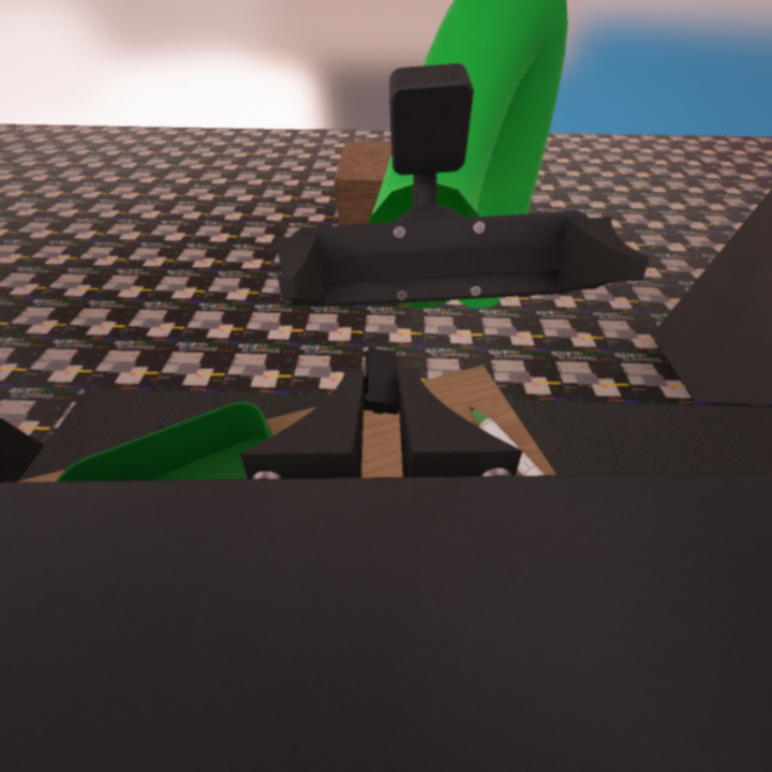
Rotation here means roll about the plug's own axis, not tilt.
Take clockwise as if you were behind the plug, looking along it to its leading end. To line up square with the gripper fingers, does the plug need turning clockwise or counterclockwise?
counterclockwise
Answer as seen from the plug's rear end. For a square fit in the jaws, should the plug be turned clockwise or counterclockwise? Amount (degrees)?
counterclockwise, 16 degrees
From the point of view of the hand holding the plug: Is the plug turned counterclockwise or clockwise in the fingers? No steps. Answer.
clockwise
